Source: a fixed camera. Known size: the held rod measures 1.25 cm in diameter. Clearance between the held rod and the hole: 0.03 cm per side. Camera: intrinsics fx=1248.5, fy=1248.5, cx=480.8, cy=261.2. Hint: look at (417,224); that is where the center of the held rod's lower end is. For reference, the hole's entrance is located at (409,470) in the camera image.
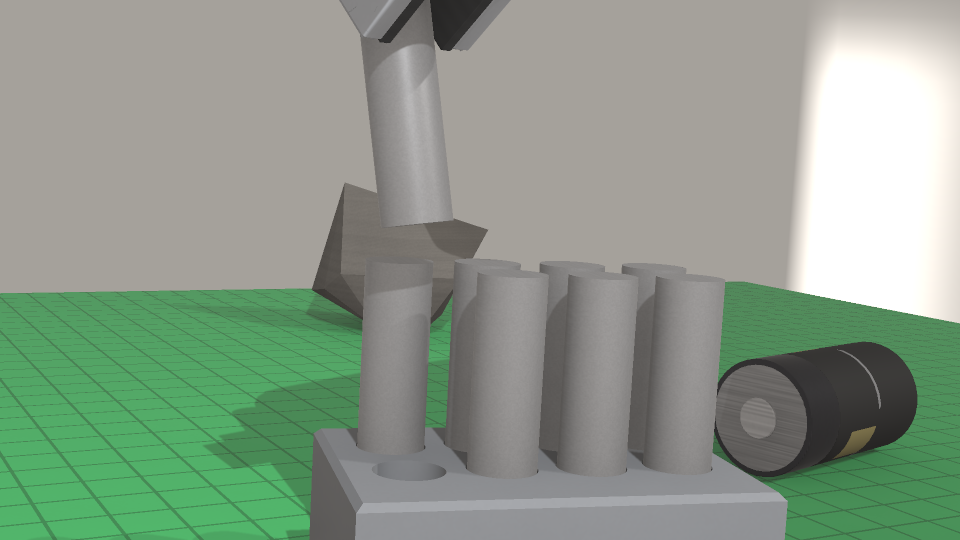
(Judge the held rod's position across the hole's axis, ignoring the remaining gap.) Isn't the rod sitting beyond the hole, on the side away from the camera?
Yes

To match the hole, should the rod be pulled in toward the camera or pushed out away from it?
Pulled in

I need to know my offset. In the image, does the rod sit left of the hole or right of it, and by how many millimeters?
Left of it, 0.7 mm

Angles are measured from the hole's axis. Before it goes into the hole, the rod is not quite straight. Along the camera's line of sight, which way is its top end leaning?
Away from the camera

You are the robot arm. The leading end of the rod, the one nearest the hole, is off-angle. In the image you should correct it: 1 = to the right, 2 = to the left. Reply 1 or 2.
2

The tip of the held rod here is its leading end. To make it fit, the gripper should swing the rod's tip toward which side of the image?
Left
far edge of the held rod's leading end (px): (417,224)
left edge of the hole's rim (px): (371,468)
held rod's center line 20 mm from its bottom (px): (404,107)
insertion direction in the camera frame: [-0.05, 0.99, 0.10]
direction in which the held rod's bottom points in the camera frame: [0.11, 0.99, 0.02]
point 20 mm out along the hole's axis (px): (414,356)
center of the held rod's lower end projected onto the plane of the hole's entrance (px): (405,468)
